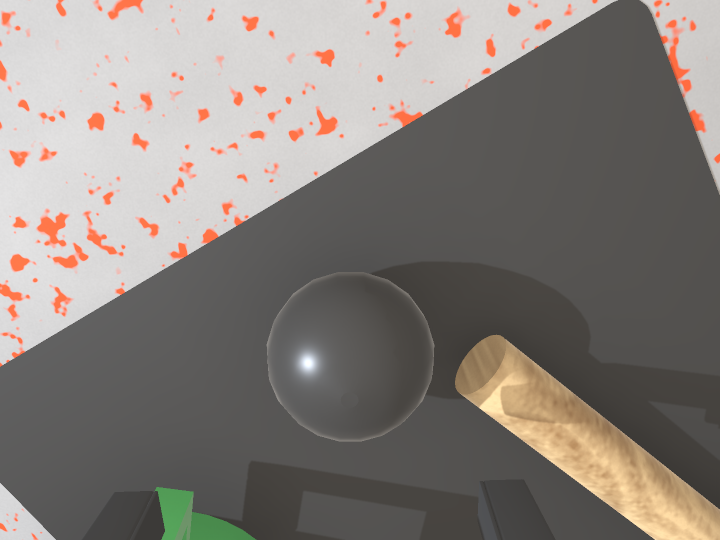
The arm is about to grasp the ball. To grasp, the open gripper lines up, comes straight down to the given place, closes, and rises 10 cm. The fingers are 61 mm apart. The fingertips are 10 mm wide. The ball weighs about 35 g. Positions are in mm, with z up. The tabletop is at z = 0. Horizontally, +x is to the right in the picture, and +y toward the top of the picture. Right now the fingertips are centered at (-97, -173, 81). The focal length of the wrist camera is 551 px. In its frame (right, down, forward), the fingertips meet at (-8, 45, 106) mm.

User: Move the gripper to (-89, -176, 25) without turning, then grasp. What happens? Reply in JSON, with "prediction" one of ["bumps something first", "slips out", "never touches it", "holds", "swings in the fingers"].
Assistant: {"prediction": "holds"}
